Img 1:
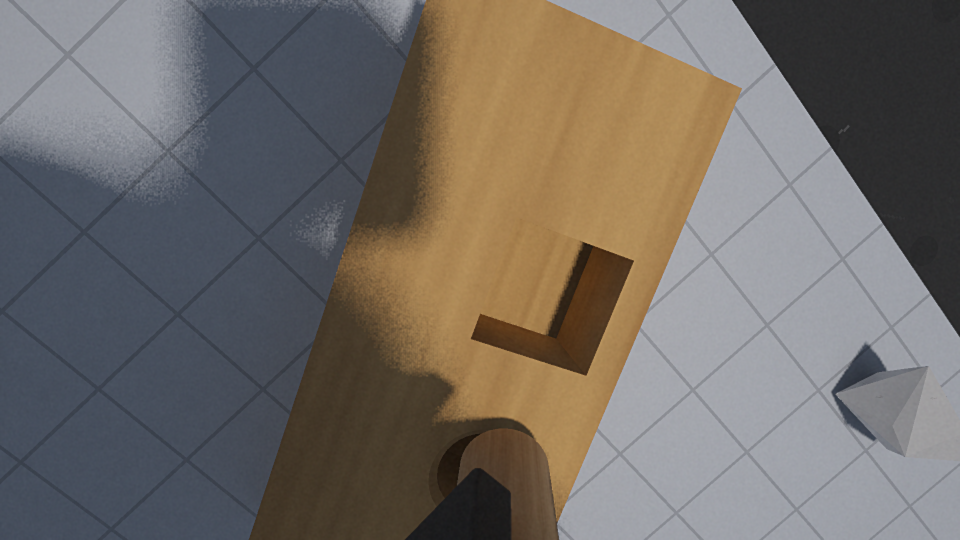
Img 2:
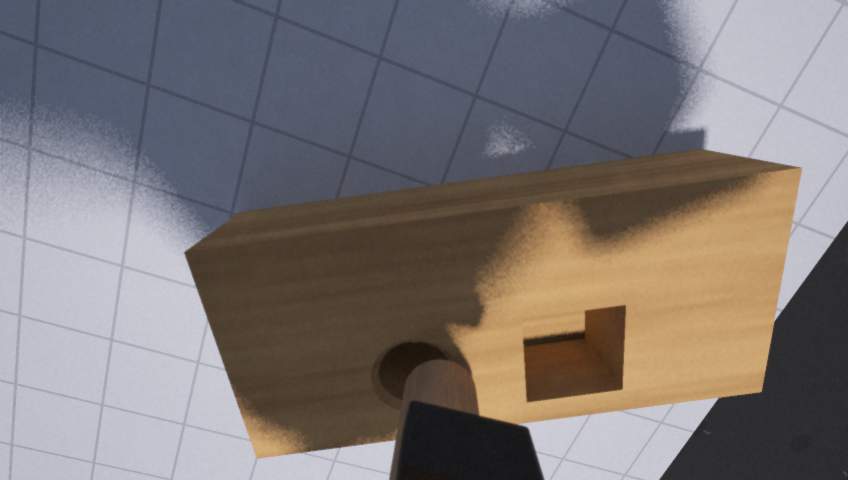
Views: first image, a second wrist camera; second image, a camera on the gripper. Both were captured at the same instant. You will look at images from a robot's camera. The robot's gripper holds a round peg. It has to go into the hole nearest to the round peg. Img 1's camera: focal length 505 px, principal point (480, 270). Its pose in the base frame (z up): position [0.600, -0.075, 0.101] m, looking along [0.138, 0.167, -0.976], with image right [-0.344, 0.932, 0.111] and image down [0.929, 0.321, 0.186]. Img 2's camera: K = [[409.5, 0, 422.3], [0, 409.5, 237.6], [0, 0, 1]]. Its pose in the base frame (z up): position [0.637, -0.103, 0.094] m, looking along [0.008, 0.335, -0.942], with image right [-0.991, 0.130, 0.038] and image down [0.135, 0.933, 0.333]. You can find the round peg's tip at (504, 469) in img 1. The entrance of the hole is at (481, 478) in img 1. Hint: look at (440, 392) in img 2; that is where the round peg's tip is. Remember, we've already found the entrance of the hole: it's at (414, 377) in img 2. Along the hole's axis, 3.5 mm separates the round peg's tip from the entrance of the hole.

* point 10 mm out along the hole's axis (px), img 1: (489, 519)
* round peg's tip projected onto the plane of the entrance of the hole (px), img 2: (438, 380)
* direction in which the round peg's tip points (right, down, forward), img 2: [0.05, -0.20, 0.98]
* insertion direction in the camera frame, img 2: [-0.04, -0.33, 0.94]
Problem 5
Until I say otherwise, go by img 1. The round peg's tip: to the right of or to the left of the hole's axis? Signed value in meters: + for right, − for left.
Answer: 0.004
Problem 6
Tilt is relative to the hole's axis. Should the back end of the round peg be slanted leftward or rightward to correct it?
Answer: It should be slanted rightward.
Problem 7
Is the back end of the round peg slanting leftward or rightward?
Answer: It slants leftward.
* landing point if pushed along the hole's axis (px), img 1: (500, 456)
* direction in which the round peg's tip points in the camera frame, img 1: [0.05, -0.20, 0.98]
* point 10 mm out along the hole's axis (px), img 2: (416, 413)
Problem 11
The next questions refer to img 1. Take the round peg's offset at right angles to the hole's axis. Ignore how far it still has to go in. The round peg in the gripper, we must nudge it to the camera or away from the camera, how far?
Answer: Away from the camera, 3 mm.
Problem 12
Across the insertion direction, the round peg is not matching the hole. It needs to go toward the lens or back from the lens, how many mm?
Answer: Back from the lens, 3 mm.
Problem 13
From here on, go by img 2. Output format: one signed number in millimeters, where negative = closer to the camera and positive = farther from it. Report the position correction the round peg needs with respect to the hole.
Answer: -1
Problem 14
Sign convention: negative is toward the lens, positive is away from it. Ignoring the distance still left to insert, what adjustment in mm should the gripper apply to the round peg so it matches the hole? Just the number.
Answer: -1
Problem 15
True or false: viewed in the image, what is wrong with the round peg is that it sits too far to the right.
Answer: True
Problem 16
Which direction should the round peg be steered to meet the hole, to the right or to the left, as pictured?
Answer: It should be steered to the left.
